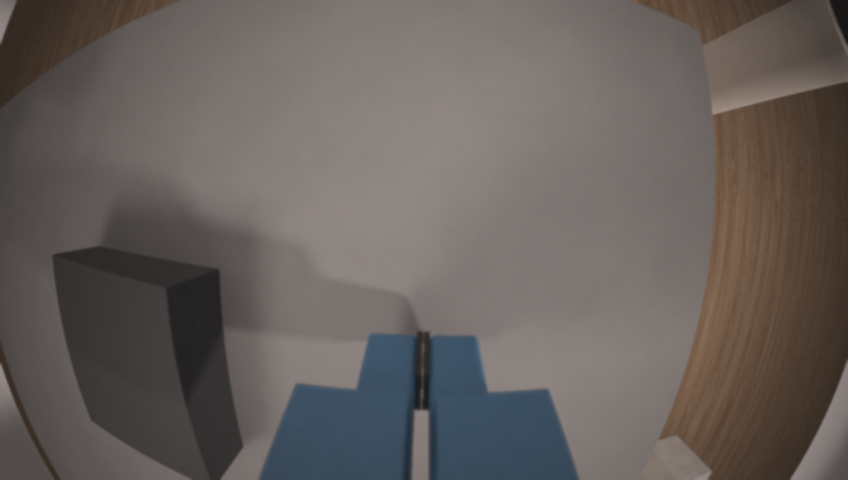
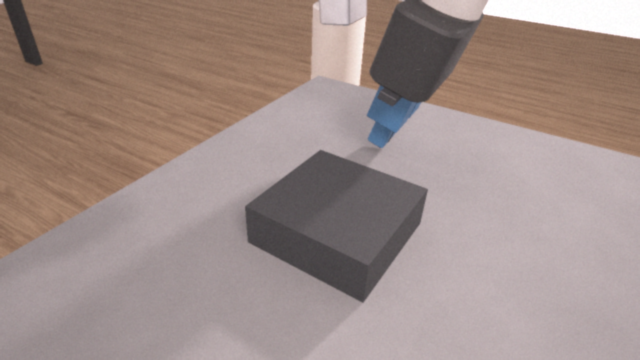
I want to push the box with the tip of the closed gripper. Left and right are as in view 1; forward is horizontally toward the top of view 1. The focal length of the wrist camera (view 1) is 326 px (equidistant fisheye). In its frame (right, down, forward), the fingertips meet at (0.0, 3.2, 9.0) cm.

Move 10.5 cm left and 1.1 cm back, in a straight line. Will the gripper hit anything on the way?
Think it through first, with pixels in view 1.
Path of the gripper's tip: (422, 350) to (153, 349)
Height above the table: 1.0 cm to 1.0 cm
After 5.5 cm, a finger hits the box at (187, 409).
Answer: Yes.

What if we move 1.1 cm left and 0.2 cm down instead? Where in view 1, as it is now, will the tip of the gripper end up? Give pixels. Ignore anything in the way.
(386, 346)
